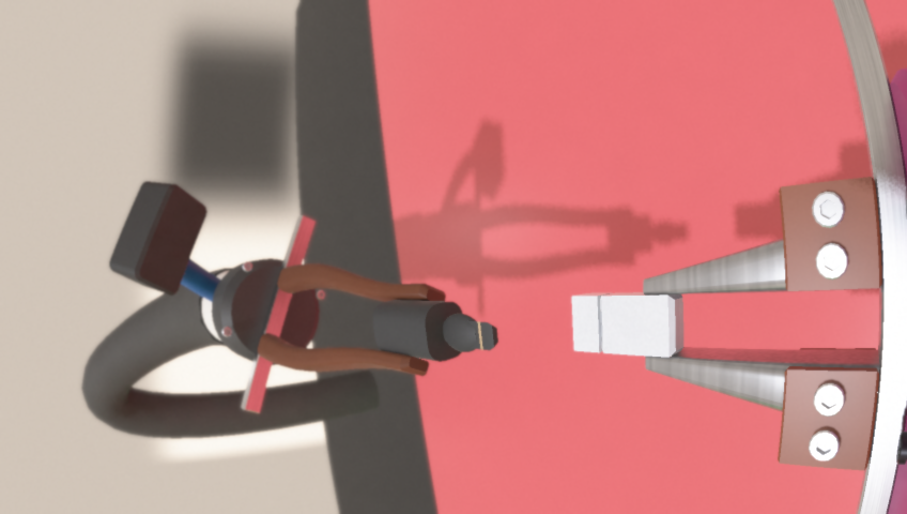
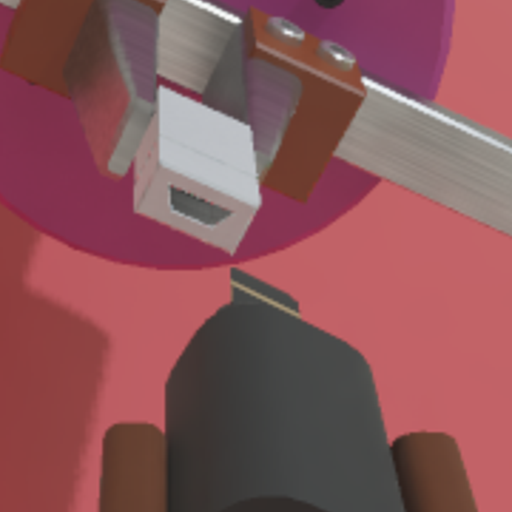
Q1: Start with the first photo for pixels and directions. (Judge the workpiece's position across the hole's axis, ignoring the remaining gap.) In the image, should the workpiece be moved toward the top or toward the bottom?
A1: Top
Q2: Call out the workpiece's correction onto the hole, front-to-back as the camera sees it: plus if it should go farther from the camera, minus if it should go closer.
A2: +3.3 mm
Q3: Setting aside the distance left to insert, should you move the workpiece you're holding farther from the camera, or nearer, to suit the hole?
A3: Farther
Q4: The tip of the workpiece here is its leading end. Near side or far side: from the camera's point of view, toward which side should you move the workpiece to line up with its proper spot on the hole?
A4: Far side
